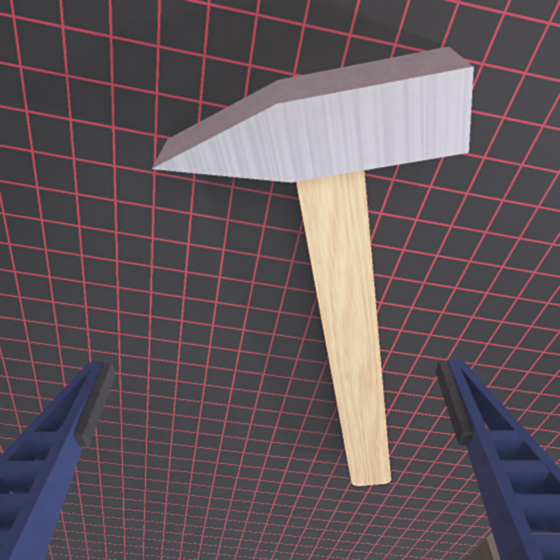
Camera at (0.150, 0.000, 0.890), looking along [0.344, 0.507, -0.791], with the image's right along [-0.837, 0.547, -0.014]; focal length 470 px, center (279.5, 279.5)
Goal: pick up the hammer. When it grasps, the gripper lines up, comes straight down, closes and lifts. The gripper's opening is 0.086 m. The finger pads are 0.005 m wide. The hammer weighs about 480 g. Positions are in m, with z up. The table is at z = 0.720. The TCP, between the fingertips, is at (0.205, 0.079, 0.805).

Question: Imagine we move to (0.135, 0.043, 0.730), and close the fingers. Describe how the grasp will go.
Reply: The fingers miss it, and close on air.

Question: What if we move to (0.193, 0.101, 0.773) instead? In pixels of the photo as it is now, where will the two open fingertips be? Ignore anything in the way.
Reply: (216, 320) and (471, 318)

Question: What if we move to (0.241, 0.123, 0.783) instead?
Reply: (147, 425) and (374, 424)

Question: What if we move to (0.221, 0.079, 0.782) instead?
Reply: (98, 332) and (367, 329)
